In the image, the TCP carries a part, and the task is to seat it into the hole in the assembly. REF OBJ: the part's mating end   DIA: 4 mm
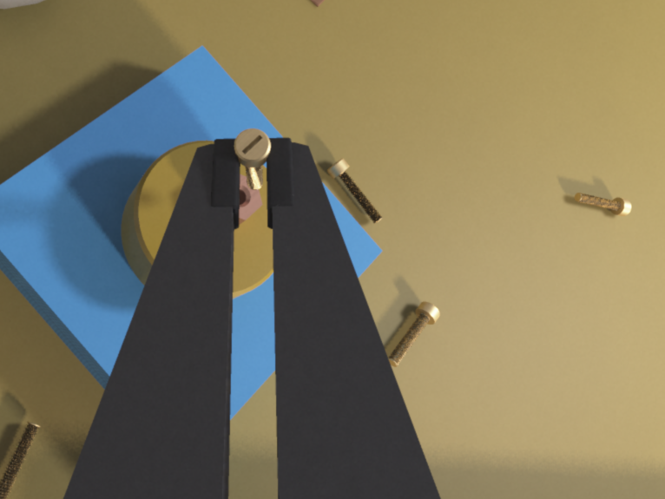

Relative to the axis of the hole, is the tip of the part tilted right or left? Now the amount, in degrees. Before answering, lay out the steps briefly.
Tip at (254, 182)
20 mm back along its center line: (252, 154)
If it were straight, that would be at (287, 154)
The difference has a component of 32.7 px left
At about 4.3 px/mm, that's 32.7 / 4.3 = 7.6 mm
Its tail end leans asin(7.6 / 20) = 22° that way, so its tip points right
Final answer: Right, 22°
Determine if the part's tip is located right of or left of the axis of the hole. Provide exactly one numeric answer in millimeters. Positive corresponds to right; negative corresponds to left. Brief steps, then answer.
Tip at (254, 182), hole at (239, 195)
Gap along the axis ≈ 9.8 mm
Pushed straight in, it lands at (241, 194)
Its miss has a component of 1.7 px right
Scale that way ≈ 3.68 px/mm
Offset = 1.7 / 3.68 = 0.5 mm
Final answer: +0.5
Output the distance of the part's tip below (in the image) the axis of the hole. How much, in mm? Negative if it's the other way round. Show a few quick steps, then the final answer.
Tip at (254, 182), hole at (239, 195)
Gap along the axis ≈ 9.8 mm
Pushed straight in, it lands at (241, 194)
Its miss has a component of 1.6 px up in the image
Scale that way ≈ 3.69 px/mm
Offset = 1.6 / 3.69 = 0.4 mm
Final answer: -0.4
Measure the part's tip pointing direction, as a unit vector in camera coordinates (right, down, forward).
[0.03, 0.33, 0.94]
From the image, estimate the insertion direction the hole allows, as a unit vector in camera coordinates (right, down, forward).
[-0.36, 0.32, 0.88]
